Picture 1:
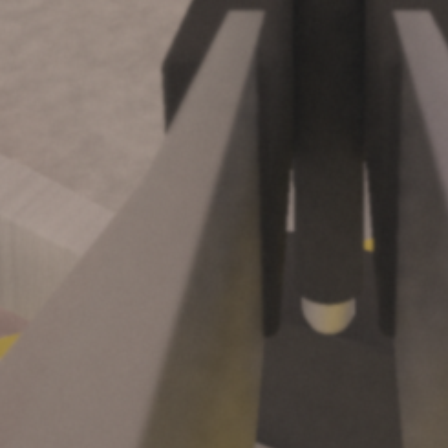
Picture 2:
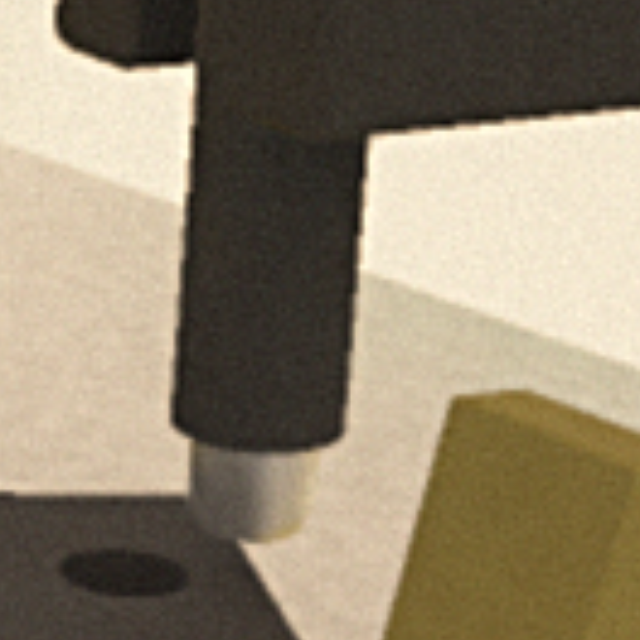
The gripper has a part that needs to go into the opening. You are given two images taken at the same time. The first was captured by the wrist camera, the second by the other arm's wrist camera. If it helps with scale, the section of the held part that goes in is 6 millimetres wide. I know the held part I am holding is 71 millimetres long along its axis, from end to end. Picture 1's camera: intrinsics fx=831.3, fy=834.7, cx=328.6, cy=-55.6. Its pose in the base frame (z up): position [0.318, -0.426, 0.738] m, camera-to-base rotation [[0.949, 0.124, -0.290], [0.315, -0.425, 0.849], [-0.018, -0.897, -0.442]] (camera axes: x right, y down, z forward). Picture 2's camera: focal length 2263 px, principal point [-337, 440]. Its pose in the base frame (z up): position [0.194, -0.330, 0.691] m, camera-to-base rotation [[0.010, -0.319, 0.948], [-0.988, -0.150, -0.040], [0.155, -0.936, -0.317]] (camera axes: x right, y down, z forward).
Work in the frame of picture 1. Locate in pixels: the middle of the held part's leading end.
[329, 318]
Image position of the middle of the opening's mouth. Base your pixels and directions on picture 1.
[331, 293]
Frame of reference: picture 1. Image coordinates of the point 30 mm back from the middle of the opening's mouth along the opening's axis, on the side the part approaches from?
[339, 73]
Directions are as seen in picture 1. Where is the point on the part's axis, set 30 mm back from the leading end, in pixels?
[329, 79]
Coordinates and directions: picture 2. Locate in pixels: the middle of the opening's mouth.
[124, 572]
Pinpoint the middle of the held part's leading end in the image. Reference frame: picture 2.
[248, 524]
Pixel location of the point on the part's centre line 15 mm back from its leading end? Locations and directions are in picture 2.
[272, 223]
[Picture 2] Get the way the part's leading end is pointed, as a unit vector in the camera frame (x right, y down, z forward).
[0.02, 0.93, 0.36]
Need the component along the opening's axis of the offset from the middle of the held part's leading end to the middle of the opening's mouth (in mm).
1.9 mm
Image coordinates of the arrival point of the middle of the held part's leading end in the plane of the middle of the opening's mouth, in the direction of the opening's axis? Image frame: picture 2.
[245, 561]
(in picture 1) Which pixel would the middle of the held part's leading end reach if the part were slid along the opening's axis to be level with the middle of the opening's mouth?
[328, 332]
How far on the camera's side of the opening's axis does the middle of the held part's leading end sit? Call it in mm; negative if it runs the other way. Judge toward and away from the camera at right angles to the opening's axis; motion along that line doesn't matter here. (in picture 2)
-3.1
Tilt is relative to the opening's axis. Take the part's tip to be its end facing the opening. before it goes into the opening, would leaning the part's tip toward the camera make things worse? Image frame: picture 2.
no
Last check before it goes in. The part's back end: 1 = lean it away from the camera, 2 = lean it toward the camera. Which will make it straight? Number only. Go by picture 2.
1
